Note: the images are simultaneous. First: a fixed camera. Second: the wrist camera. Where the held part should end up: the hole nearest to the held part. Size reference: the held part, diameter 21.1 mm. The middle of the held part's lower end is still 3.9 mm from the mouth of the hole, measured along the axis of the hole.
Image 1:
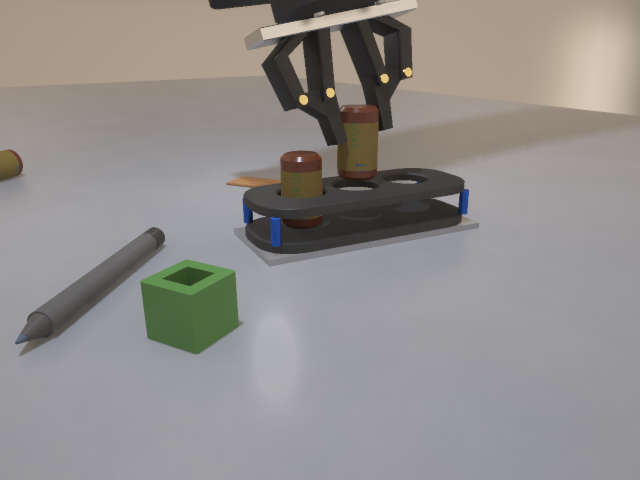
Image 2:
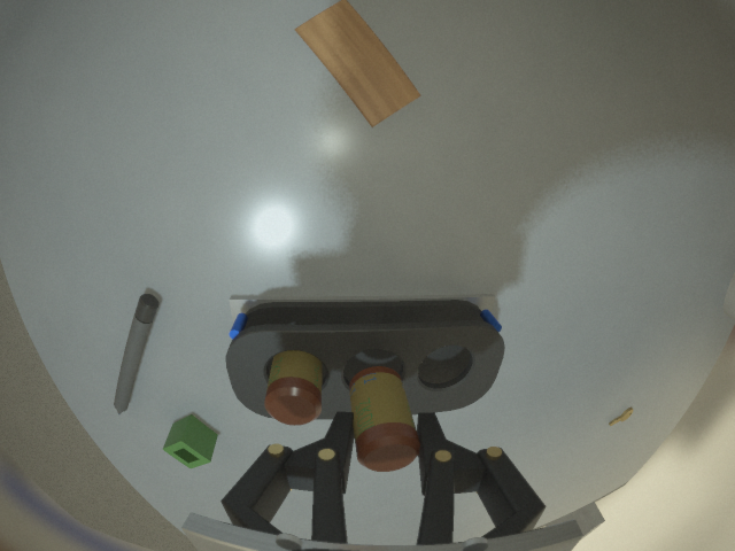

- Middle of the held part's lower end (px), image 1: (356, 177)
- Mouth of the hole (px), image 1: (355, 184)
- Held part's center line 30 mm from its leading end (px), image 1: (358, 120)
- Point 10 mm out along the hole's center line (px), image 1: (356, 165)
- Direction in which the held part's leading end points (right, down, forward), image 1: [0.01, 0.94, 0.34]
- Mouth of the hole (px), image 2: (373, 374)
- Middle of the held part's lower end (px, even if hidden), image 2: (375, 382)
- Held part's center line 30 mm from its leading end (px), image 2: (386, 442)
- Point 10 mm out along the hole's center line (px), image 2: (376, 391)
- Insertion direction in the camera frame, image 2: [-0.11, -0.41, 0.90]
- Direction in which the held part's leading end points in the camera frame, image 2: [-0.11, -0.41, 0.90]
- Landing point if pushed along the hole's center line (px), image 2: (373, 376)
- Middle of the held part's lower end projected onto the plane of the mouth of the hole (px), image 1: (356, 184)
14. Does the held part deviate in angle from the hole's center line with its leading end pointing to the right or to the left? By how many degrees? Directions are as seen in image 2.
Left, 0.5 deg
